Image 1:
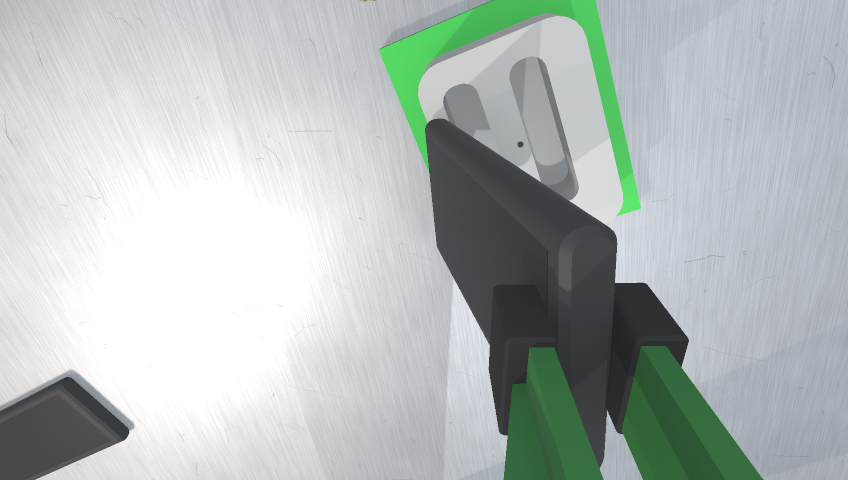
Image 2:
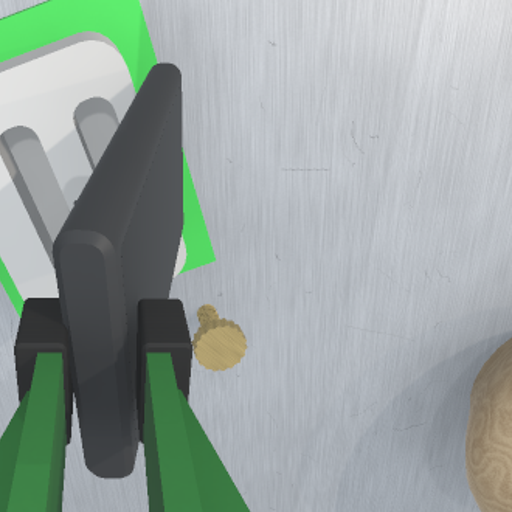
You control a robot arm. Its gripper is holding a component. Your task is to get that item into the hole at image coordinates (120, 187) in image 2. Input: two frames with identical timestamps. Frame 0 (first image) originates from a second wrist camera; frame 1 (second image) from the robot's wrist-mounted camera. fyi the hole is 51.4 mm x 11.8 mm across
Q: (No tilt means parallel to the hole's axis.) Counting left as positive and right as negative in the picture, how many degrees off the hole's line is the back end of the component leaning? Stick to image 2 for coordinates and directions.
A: 14.7°

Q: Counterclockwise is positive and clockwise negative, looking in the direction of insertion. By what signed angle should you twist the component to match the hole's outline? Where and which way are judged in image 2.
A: +16.1°

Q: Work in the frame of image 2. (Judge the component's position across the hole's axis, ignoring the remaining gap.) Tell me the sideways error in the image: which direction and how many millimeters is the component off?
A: Right, 16.1 mm

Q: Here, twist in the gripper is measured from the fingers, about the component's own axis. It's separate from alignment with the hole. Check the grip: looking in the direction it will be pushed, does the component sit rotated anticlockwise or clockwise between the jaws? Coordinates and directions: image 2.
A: It sits rotated anticlockwise between the jaws.

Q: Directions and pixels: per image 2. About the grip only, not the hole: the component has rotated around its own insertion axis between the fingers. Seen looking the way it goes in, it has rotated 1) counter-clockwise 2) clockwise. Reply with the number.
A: 1

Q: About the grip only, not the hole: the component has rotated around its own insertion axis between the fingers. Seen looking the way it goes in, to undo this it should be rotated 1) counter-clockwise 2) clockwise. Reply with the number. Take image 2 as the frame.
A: 2

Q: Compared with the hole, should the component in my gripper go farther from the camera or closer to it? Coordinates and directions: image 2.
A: It should go farther from the camera.

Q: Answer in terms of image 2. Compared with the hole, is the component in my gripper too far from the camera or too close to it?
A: It's too close to the camera.
